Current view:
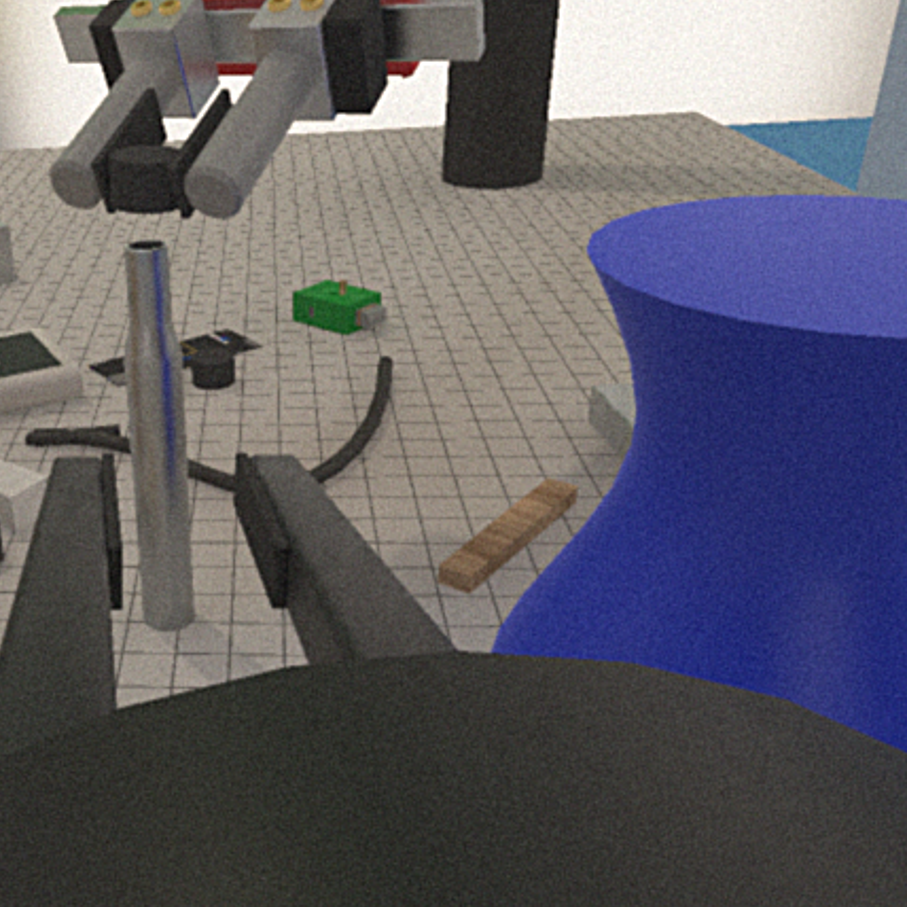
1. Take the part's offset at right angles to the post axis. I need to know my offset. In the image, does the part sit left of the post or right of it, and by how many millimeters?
Right of it, 1 mm

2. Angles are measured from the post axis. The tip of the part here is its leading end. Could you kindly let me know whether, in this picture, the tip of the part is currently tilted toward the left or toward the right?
The tip is tilted toward the left.

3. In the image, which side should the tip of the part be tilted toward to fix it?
Right
